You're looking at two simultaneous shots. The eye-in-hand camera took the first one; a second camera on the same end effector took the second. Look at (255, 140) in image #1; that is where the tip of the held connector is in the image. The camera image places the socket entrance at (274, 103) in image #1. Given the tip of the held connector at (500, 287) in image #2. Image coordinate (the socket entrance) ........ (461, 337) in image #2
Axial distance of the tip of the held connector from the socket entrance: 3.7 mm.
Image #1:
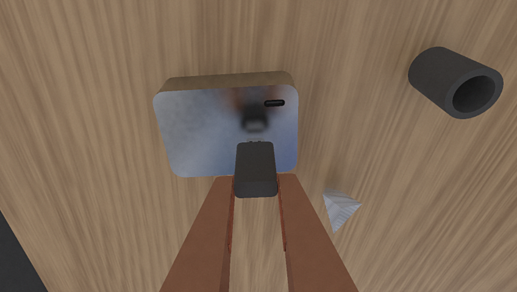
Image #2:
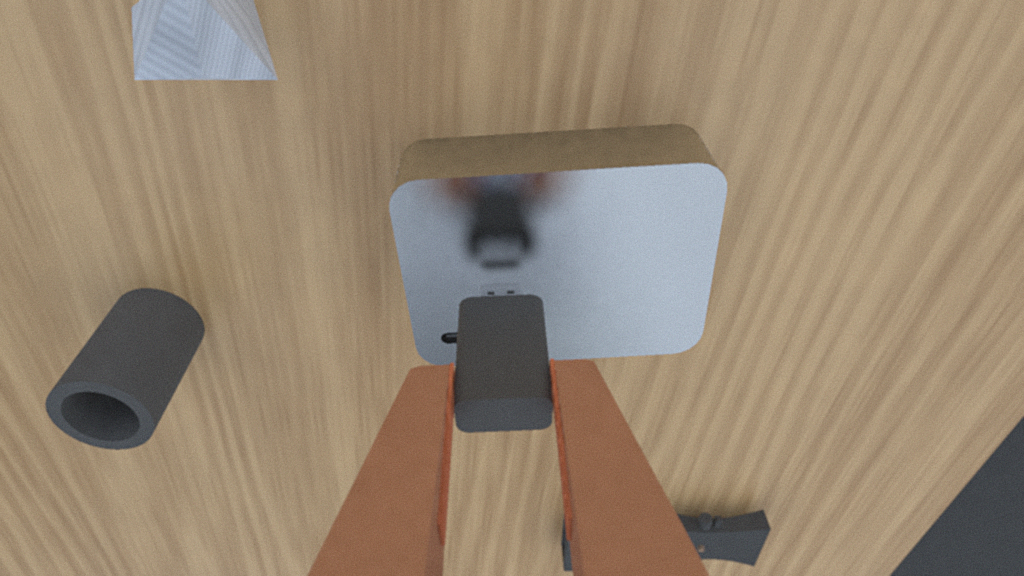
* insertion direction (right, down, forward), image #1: [-0.02, -0.55, 0.84]
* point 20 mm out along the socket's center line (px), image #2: (458, 408)
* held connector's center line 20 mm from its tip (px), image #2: (502, 359)
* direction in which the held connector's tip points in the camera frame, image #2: [-0.02, -0.61, 0.79]
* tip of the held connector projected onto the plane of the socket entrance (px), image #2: (500, 276)
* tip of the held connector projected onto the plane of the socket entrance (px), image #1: (255, 135)
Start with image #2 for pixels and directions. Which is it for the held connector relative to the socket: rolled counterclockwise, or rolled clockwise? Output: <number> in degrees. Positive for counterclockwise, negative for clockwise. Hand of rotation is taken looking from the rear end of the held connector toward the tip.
-1
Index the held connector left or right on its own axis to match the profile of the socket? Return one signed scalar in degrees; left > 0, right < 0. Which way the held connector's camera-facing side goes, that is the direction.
1
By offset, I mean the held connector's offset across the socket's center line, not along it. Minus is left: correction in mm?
-7.6 mm
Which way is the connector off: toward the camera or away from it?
Toward the camera, 16.2 mm.
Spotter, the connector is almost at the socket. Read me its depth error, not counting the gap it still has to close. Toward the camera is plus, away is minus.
+16.2 mm
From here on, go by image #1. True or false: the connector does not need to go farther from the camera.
True
